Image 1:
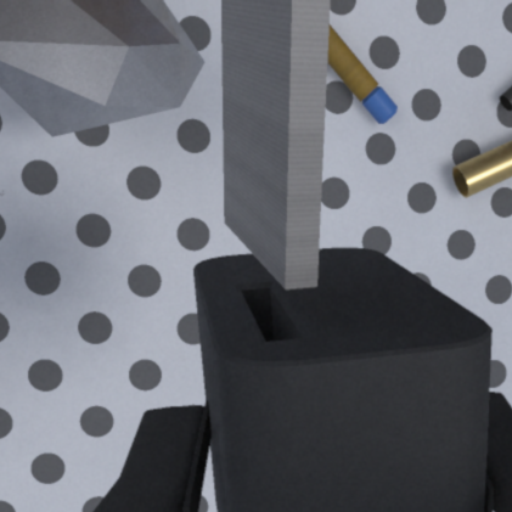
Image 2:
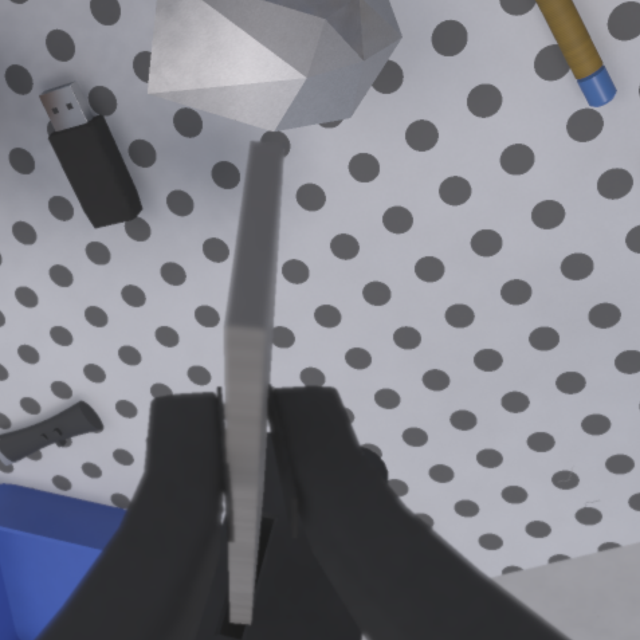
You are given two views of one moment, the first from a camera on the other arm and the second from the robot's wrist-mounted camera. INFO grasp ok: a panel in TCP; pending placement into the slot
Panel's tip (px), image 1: [265, 253]
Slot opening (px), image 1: [268, 307]
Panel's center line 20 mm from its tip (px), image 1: [268, 46]
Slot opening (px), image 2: [248, 572]
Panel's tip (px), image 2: [247, 555]
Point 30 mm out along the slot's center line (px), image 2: [246, 467]
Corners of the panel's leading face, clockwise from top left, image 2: [244, 492], [263, 493], [251, 624], [230, 622]
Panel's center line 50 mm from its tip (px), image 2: [252, 388]
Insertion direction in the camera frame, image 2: [-0.01, 0.68, 0.73]
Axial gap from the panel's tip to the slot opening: 6.0 mm
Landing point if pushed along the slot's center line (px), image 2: [247, 573]
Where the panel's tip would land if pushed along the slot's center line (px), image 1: [269, 308]

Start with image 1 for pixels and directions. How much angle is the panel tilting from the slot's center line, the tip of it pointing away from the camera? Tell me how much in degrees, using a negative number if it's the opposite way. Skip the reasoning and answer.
+7

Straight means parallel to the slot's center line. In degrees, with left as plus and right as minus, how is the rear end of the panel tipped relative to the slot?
-4°

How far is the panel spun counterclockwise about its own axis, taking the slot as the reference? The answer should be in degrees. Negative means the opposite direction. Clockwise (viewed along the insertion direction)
+9

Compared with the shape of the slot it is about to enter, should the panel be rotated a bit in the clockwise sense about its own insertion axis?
Yes

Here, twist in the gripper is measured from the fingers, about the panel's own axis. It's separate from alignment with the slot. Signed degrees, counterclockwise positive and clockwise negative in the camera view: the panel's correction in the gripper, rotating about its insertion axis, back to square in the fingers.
10°

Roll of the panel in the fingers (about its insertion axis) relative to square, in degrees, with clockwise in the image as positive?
10°

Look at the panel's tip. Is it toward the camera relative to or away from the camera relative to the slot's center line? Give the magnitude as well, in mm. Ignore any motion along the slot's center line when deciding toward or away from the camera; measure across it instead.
Toward, 0.2 mm

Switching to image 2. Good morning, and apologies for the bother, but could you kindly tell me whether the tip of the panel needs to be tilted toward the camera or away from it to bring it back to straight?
Toward

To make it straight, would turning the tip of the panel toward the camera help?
Yes
